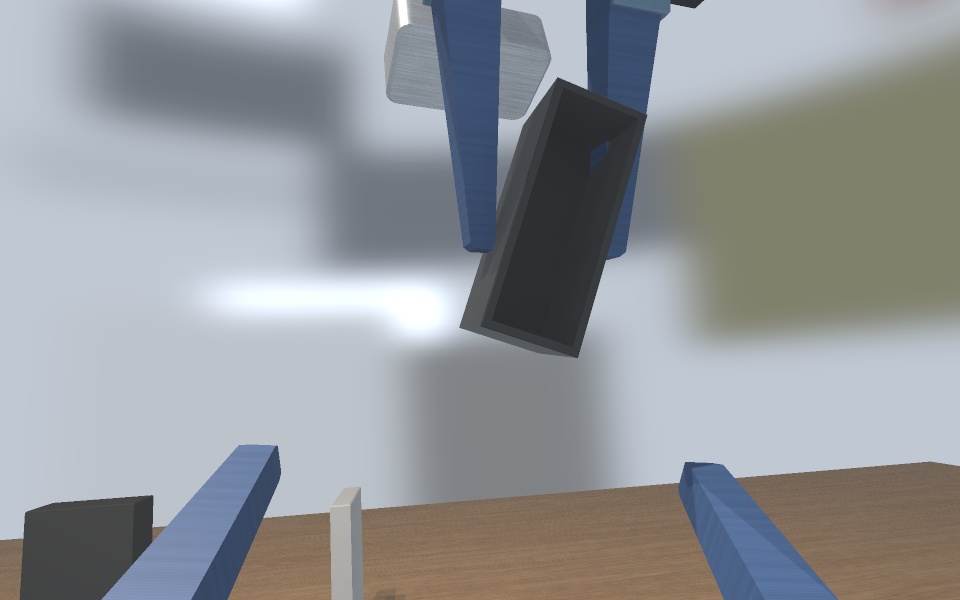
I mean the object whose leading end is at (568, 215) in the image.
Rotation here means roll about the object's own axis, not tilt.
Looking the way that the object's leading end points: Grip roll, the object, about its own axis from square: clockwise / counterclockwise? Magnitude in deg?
Counterclockwise, 16.8°
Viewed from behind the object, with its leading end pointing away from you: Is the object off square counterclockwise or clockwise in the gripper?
Counterclockwise
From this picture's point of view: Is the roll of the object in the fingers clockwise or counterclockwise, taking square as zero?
Clockwise
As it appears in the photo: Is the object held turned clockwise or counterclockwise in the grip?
Clockwise
